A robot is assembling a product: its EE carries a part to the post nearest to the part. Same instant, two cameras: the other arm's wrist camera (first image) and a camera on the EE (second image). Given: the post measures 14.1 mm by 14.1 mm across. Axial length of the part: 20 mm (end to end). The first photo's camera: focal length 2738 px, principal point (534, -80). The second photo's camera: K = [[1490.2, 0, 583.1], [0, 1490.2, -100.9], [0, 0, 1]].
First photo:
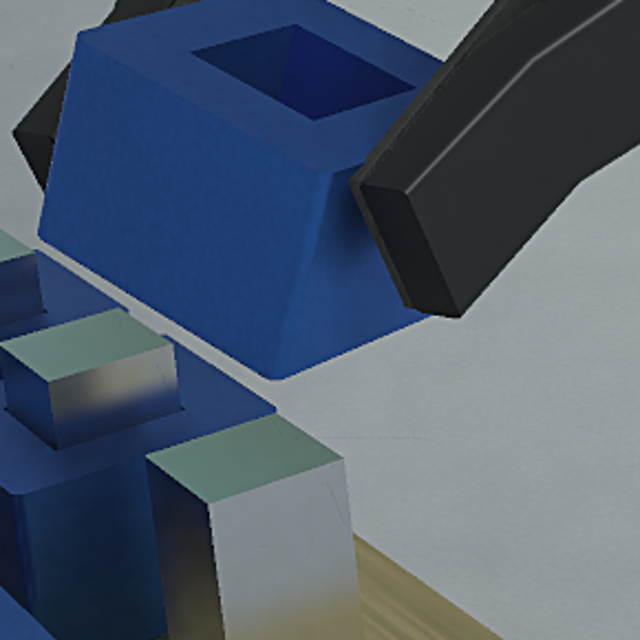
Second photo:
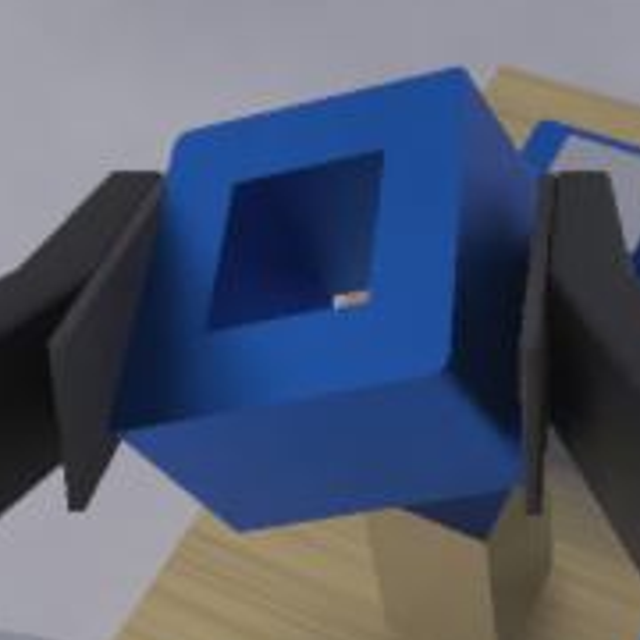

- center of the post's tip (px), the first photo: (243, 456)
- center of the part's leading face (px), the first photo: (258, 267)
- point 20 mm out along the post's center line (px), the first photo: (218, 257)
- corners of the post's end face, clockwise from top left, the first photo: (144, 455), (276, 412), (344, 458), (208, 504)
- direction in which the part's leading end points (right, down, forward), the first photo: [-0.24, 0.92, 0.32]
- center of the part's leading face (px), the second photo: (397, 353)
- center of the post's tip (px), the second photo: (454, 457)
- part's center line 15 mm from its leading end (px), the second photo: (324, 270)
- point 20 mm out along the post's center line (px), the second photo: (438, 337)
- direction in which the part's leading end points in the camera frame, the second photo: [0.34, 0.68, 0.65]
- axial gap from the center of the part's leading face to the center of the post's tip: 0.0192 m
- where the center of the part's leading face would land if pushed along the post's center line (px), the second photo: (415, 467)
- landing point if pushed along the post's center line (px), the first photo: (281, 459)
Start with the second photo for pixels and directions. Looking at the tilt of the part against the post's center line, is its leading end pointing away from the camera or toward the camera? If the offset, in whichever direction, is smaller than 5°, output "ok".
ok
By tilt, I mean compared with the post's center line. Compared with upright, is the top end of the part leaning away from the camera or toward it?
toward
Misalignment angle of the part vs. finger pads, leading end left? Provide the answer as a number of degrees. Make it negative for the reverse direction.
-19
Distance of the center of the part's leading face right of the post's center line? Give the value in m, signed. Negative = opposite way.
-0.0040
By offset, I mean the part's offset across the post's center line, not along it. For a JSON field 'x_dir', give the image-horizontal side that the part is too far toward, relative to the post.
left
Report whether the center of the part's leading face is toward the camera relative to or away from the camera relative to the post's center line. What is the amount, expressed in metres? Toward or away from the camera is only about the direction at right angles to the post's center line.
toward, 0.0003 m
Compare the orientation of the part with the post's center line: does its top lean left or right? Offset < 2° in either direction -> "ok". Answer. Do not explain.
left
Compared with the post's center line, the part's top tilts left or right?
left
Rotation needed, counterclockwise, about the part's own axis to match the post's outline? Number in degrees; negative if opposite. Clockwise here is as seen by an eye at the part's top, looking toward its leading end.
-22
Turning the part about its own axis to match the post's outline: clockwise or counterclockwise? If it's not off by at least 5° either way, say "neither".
clockwise
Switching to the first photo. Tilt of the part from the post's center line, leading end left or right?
left
